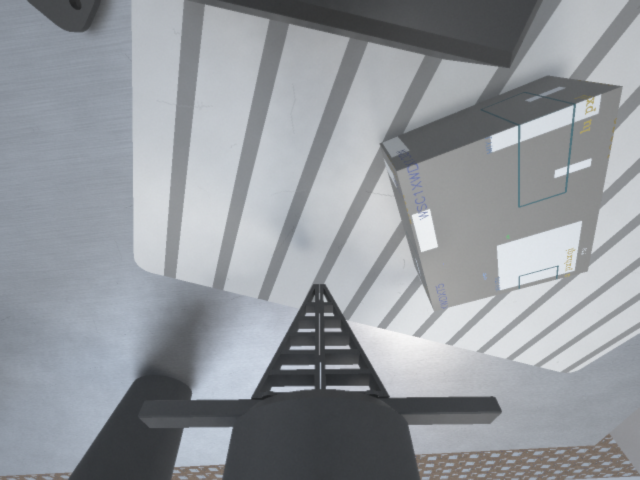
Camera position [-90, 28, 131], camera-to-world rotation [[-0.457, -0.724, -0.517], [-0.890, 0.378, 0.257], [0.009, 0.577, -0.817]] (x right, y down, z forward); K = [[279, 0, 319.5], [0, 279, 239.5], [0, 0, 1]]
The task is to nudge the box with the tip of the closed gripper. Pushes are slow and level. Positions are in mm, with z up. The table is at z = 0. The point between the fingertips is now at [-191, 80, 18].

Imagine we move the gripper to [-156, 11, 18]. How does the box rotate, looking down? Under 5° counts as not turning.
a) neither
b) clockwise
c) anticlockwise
b
